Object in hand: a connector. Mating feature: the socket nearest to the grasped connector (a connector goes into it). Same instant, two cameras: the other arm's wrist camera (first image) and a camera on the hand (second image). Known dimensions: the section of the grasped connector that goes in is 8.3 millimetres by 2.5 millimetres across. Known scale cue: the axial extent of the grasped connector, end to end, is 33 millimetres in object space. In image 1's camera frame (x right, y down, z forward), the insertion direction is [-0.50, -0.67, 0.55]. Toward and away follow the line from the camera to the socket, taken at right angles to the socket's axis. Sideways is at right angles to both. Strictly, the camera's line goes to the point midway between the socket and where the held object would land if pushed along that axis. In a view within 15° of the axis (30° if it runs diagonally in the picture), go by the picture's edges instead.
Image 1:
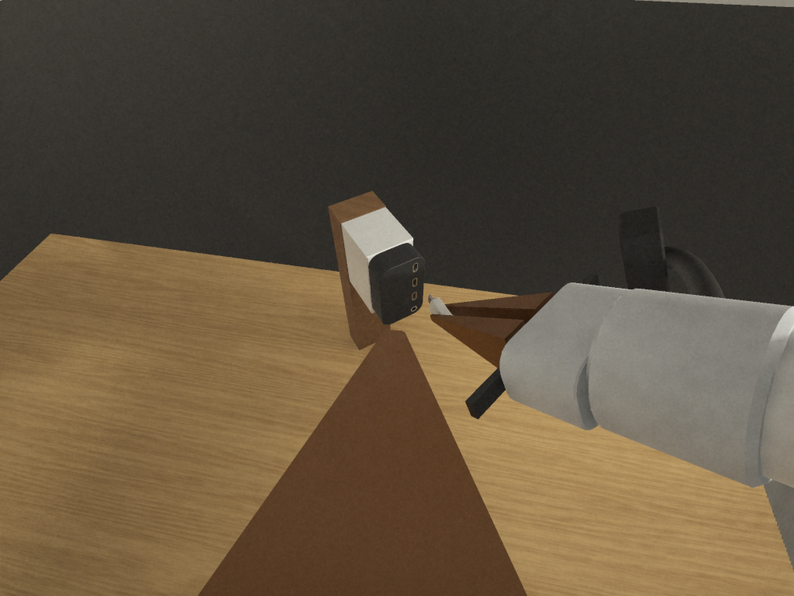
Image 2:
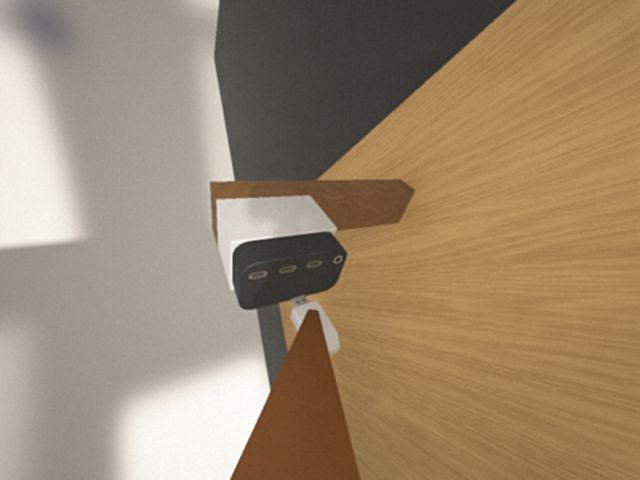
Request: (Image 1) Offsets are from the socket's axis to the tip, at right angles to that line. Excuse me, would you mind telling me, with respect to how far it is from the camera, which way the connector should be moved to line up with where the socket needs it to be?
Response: Farther from the camera

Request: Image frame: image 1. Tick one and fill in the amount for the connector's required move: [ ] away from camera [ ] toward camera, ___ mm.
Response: Away from camera, 2.3 mm
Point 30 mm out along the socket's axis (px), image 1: (434, 306)
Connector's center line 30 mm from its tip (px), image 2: (326, 347)

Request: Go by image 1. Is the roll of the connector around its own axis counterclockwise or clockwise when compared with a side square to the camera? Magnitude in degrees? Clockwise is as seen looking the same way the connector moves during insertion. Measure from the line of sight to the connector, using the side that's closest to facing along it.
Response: Hard to tell from this view: somewhere between 52° clockwise and 10° clockwise. A closer look or another angle would help.

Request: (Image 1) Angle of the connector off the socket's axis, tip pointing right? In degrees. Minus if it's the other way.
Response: 3

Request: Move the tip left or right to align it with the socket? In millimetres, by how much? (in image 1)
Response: Left, 1.3 mm

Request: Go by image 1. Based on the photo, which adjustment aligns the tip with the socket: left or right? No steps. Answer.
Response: Left
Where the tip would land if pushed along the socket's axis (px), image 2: (283, 269)

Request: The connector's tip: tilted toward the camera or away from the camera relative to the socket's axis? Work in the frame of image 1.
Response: Toward
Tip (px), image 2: (297, 297)
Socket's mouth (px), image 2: (287, 269)
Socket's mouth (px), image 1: (414, 282)
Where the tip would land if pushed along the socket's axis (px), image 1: (415, 280)

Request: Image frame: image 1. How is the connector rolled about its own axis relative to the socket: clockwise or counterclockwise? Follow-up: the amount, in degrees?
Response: 0°
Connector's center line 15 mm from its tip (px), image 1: (439, 311)
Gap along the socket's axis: 21.6 mm
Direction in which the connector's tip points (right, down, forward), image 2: [-0.50, -0.63, 0.60]
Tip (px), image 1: (429, 297)
